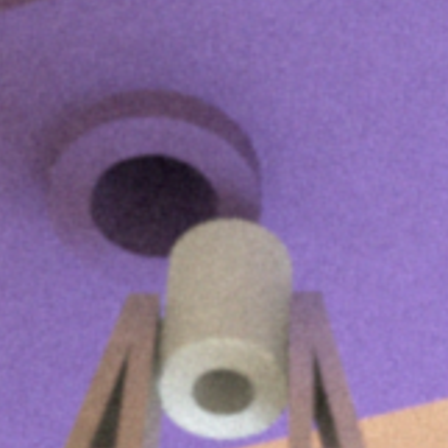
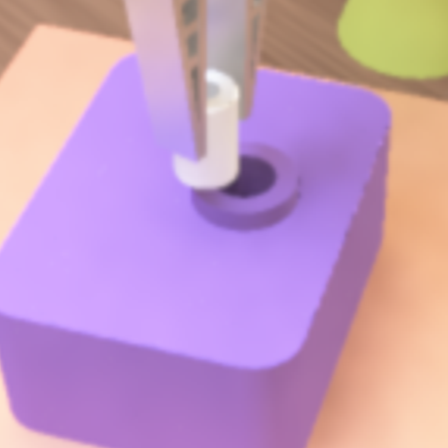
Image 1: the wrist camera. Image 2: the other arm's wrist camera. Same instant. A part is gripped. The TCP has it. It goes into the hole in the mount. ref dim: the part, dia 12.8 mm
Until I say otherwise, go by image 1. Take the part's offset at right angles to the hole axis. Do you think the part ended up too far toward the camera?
No
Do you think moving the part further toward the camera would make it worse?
No
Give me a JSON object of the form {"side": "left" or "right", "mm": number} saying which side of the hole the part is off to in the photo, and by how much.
{"side": "right", "mm": 8.3}
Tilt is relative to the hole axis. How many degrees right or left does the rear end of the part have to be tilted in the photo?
2° right.
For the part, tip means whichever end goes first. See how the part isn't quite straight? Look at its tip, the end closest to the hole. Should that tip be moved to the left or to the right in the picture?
Left
